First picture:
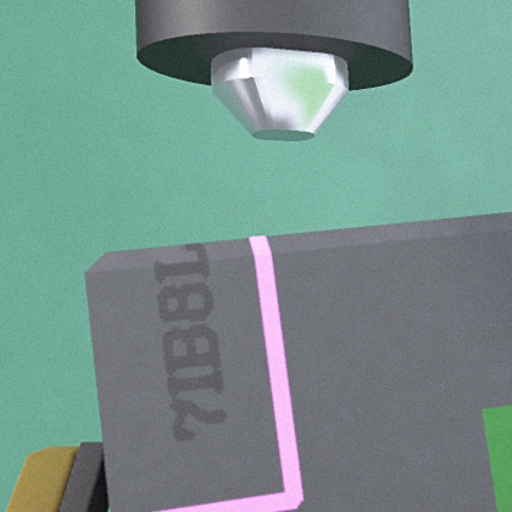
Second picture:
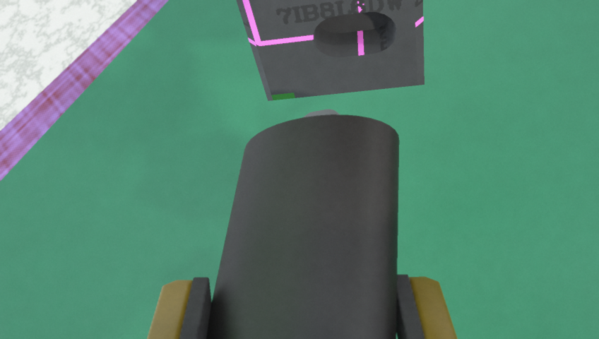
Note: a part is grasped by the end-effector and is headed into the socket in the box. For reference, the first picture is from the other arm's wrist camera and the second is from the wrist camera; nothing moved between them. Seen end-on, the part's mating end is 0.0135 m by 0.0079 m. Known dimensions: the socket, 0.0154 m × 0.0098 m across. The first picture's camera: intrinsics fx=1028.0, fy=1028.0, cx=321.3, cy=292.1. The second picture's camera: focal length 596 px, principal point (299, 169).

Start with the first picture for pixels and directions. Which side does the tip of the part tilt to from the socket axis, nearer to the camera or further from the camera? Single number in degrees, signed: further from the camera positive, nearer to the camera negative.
0
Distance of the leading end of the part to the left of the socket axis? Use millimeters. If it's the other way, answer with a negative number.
-6
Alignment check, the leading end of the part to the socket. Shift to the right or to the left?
Left
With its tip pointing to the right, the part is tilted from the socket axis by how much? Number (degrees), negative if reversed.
-5
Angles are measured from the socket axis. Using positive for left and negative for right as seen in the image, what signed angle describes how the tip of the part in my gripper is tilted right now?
5°
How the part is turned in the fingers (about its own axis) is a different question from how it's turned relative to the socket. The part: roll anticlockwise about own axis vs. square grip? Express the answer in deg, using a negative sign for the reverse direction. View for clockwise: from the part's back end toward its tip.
21
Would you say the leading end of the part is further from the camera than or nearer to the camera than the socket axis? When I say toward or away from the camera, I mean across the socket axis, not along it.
Further
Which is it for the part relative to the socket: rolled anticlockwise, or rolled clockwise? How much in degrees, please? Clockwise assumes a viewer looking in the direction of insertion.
11 deg anticlockwise
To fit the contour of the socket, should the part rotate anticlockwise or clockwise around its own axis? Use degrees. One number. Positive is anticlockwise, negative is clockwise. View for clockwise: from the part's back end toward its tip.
-11
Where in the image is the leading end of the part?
(283, 135)
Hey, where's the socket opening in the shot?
(239, 279)
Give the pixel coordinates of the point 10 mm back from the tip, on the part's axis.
(278, 35)
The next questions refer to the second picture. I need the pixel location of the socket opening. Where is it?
(354, 35)
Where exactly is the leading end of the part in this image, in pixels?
(322, 117)
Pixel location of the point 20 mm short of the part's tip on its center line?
(311, 210)
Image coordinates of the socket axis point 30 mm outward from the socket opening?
(359, 164)
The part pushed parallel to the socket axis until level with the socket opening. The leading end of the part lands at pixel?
(323, 62)
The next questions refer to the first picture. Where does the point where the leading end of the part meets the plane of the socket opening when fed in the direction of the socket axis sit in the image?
(303, 281)
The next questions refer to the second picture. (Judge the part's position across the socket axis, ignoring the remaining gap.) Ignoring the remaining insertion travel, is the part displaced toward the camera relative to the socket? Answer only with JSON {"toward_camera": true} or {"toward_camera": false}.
{"toward_camera": false}
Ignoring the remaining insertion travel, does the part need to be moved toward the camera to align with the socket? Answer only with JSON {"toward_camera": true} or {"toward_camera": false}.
{"toward_camera": true}
